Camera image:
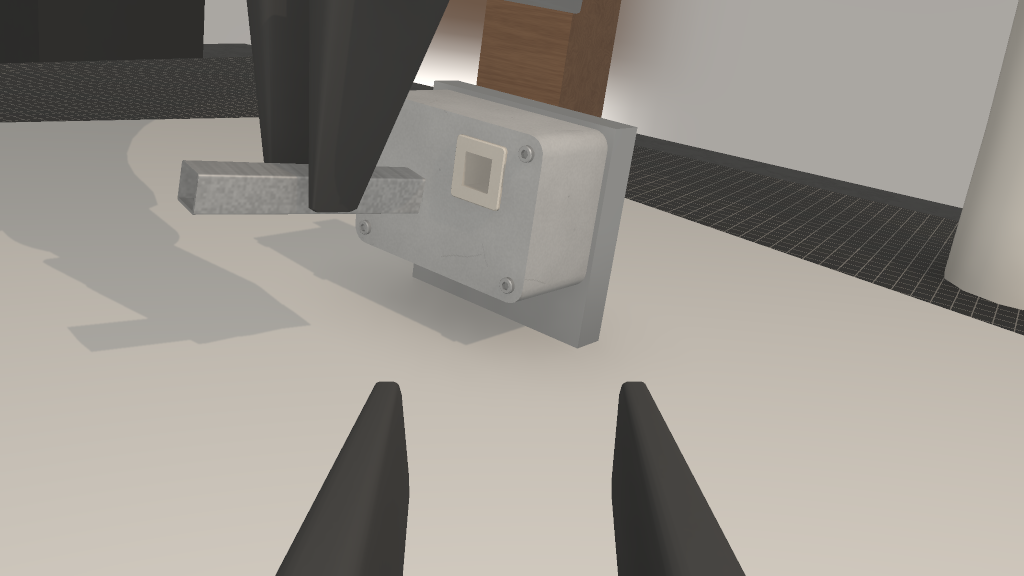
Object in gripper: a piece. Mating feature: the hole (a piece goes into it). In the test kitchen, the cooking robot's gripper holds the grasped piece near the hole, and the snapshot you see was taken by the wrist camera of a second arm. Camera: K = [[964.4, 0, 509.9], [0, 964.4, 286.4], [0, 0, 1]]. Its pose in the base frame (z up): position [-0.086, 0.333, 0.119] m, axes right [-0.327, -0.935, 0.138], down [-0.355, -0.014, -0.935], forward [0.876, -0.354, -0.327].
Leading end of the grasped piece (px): [412, 190]
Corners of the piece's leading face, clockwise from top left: [406, 166], [426, 179], [418, 214], [398, 200]
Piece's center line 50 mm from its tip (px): [238, 187]
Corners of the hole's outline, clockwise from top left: [465, 151], [492, 159], [487, 194], [461, 185]
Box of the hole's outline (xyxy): [461, 151, 492, 194]
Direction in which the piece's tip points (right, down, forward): [0.76, -0.05, 0.65]
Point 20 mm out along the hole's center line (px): [429, 178]
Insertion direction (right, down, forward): [0.63, -0.17, 0.75]
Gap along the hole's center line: 30.7 mm
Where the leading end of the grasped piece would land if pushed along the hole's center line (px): [486, 180]

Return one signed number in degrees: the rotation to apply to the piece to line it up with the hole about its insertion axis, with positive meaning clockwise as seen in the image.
-6

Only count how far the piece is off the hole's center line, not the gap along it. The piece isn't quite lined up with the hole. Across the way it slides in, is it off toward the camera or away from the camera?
toward

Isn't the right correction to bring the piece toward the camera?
No

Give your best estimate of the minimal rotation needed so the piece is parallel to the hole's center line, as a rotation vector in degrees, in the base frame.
[-3, -2, 11]

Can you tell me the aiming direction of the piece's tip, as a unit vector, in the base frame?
[0.34, -0.94, -0.06]

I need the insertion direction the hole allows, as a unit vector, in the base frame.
[0.51, -0.86, 0.00]

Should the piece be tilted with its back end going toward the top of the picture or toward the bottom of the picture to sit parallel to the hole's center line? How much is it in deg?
Down, 7°

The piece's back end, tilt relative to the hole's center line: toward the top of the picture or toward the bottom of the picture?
Up

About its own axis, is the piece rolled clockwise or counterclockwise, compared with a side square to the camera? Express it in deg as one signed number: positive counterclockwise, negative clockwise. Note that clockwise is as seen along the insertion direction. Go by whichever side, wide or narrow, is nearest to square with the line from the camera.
-21

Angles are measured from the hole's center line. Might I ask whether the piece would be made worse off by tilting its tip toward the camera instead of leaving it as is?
Yes
